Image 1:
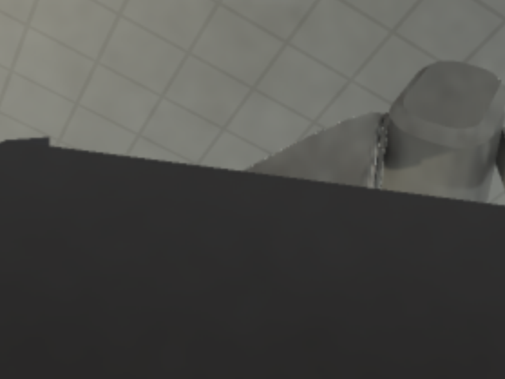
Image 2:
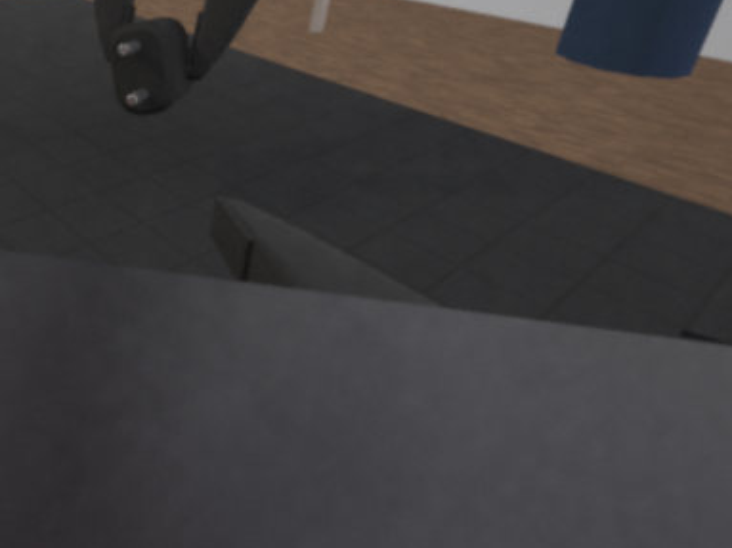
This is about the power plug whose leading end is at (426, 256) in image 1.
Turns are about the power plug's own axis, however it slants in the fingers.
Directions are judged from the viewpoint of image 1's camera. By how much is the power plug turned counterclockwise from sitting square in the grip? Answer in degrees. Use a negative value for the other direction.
-18
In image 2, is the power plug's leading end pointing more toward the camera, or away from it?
toward
